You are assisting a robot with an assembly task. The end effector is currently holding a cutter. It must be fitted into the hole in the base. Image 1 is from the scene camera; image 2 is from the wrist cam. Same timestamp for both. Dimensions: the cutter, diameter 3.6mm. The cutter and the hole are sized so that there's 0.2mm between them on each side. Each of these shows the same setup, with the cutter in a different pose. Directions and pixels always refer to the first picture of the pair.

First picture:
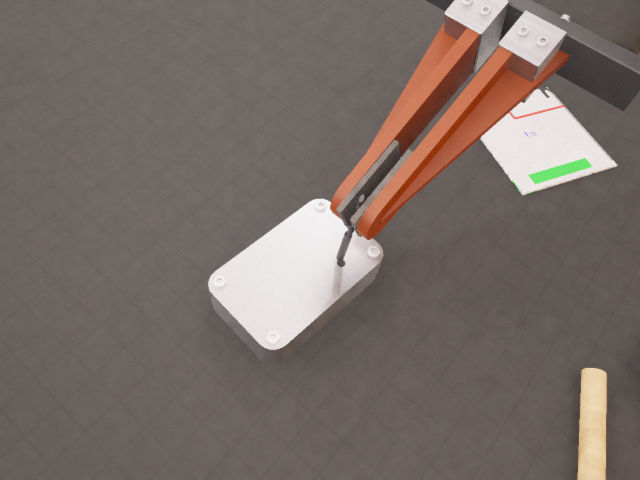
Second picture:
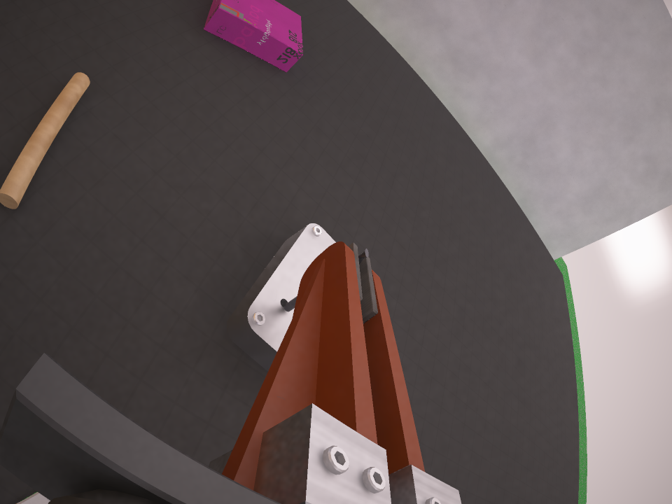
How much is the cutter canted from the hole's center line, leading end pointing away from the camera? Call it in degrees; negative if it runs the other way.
5
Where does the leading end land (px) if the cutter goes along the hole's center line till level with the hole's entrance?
[339, 258]

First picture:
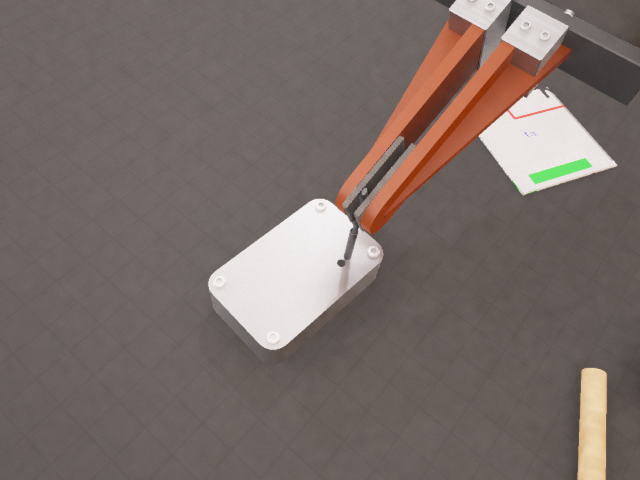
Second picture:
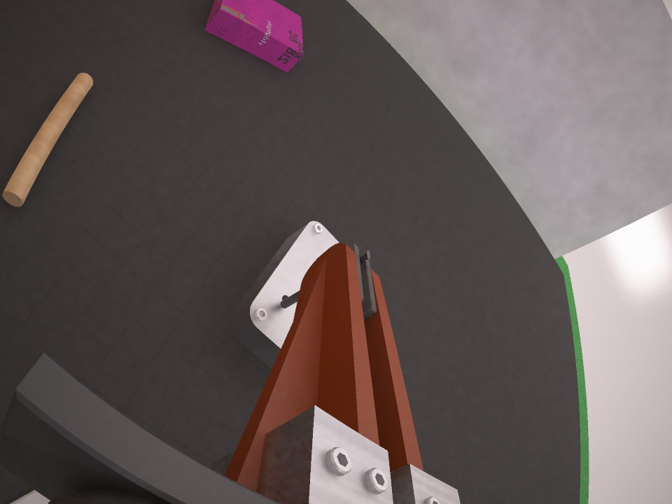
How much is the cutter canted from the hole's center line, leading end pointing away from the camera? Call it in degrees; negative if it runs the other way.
2
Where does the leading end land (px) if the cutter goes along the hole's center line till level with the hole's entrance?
[347, 258]

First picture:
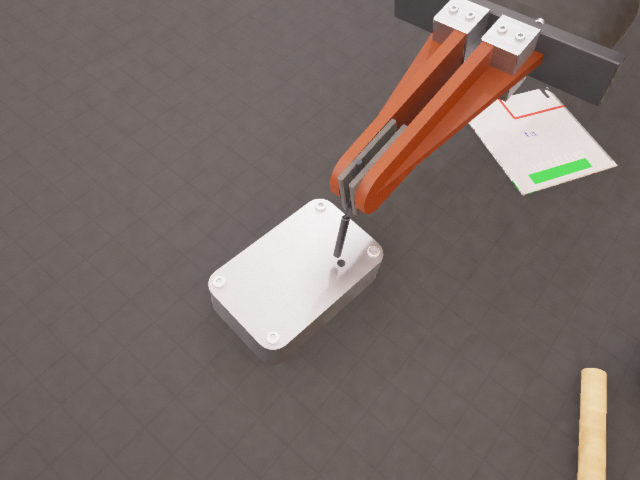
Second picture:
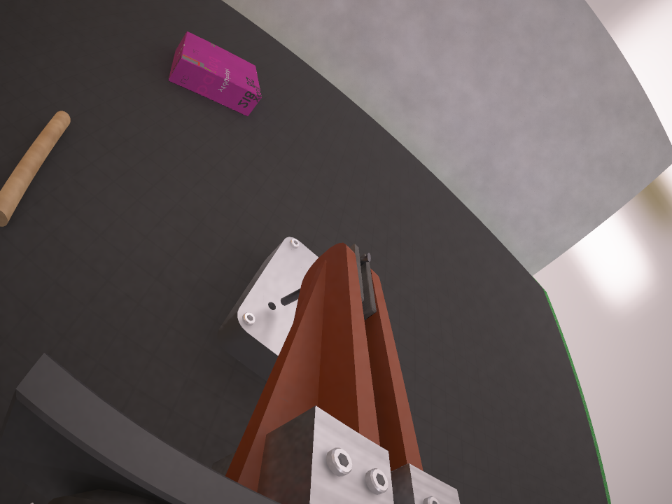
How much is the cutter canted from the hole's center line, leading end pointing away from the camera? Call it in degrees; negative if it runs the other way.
-13
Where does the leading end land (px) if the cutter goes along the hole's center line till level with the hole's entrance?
[335, 261]

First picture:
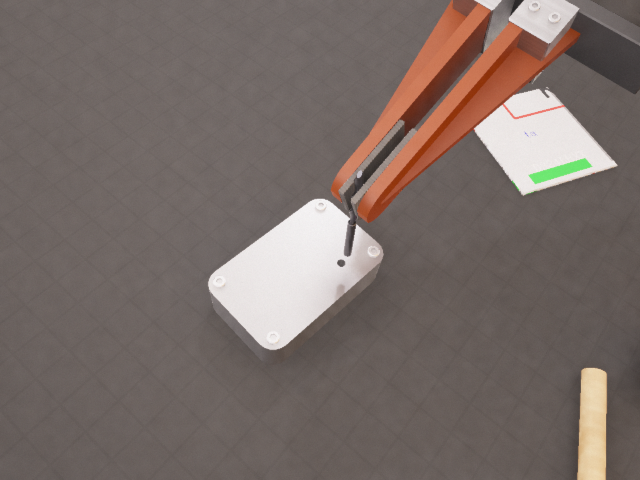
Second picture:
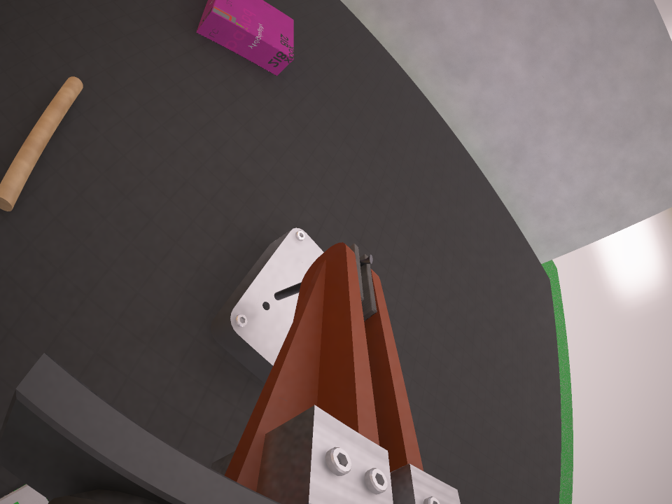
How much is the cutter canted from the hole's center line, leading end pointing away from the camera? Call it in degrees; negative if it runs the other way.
-1
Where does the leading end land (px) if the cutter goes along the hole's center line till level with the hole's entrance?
[344, 265]

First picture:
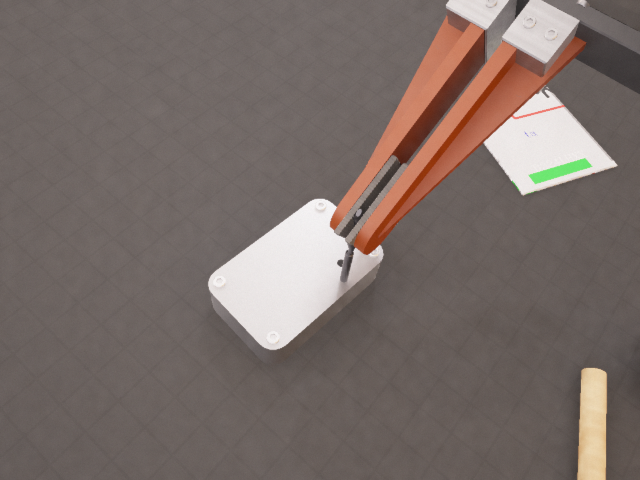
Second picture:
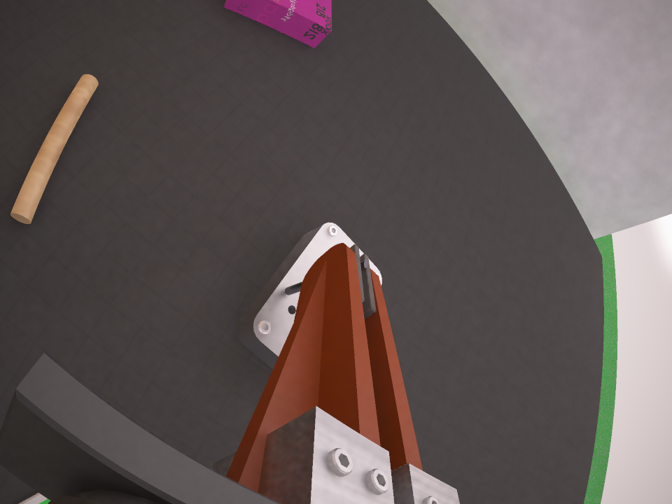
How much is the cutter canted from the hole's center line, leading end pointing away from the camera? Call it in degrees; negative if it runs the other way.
1
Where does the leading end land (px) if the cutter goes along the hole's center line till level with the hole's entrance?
[343, 279]
